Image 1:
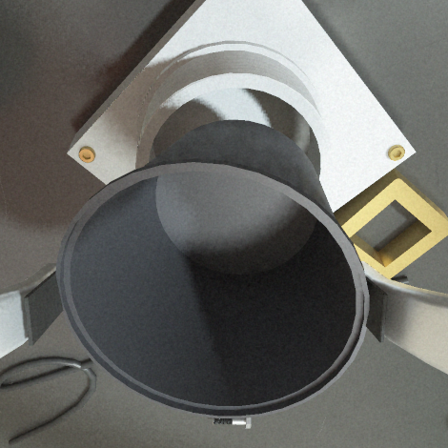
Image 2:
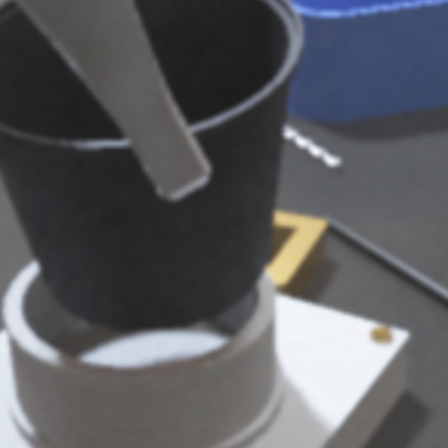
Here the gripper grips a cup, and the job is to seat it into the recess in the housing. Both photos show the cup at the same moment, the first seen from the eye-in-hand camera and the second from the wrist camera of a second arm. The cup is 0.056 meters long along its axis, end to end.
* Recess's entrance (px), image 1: (234, 174)
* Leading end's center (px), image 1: (235, 204)
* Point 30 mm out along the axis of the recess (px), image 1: (239, 226)
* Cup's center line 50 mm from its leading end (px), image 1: (210, 297)
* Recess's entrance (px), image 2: (139, 295)
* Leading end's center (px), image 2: (154, 250)
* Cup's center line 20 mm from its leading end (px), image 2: (145, 182)
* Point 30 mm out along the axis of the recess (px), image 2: (131, 182)
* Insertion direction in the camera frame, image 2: [0.07, 0.86, 0.51]
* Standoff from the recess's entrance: 11.5 mm
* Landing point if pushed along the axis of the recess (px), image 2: (157, 292)
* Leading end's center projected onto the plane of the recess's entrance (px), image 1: (234, 186)
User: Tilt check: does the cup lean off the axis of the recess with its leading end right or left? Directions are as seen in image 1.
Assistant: Right
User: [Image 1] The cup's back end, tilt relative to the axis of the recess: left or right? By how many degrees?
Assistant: Left, 9°
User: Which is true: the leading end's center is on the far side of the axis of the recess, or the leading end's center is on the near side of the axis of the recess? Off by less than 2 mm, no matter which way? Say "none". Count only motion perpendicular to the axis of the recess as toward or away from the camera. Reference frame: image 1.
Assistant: Far side
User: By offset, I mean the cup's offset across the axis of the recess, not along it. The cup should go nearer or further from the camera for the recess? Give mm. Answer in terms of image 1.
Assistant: Nearer, 4.3 mm.
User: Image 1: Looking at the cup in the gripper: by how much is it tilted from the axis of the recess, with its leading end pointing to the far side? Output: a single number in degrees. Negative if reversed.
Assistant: 7
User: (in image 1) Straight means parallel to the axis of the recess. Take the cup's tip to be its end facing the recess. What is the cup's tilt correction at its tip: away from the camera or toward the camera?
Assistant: The tip needs 7° toward the camera.
